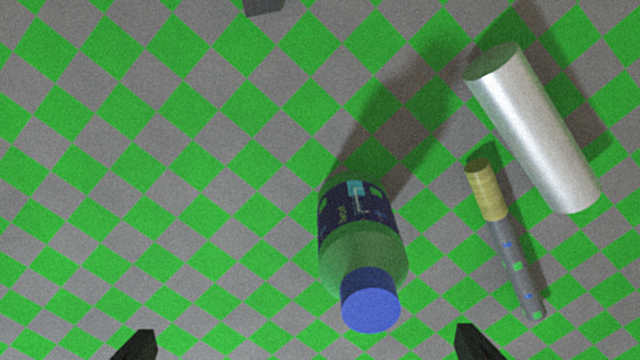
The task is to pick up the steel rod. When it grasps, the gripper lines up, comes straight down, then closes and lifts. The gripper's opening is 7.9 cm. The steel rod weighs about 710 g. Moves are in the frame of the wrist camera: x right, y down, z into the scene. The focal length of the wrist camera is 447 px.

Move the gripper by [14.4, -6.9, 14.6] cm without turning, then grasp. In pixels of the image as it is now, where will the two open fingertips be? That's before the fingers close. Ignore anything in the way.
[490, 134] and [623, 132]

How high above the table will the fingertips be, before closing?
2.0 cm

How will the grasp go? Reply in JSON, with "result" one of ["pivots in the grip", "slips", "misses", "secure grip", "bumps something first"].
{"result": "slips"}
